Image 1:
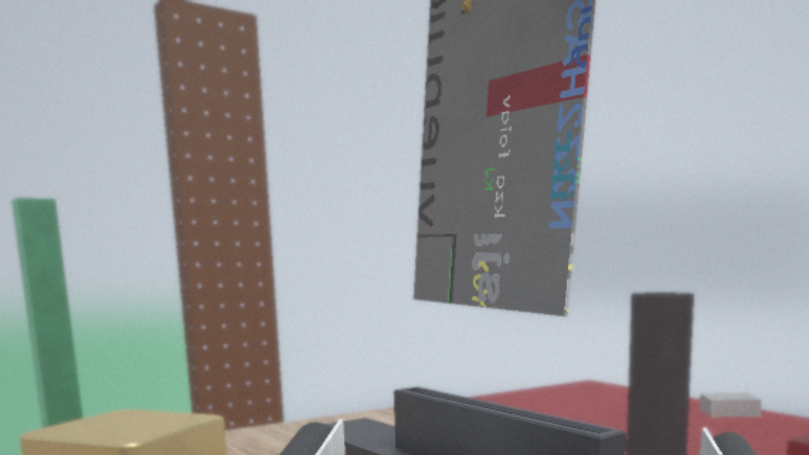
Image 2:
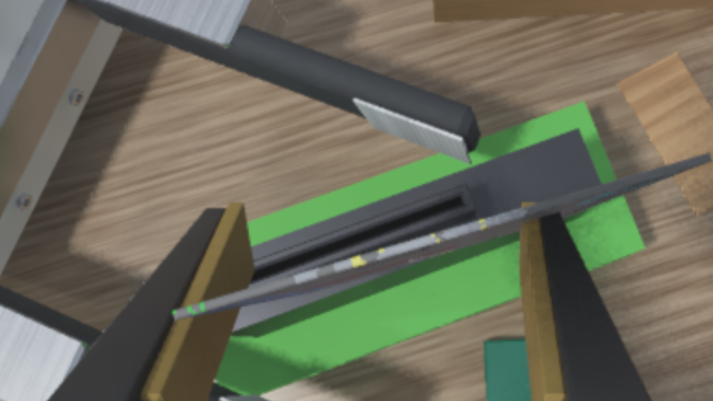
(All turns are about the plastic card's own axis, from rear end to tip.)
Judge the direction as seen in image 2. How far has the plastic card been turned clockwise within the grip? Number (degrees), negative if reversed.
-17
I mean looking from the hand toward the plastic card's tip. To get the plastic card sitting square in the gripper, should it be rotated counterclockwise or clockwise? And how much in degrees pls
Clockwise, 17 degrees
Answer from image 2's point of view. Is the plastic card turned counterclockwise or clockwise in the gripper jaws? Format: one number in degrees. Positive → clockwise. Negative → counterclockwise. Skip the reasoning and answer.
-17
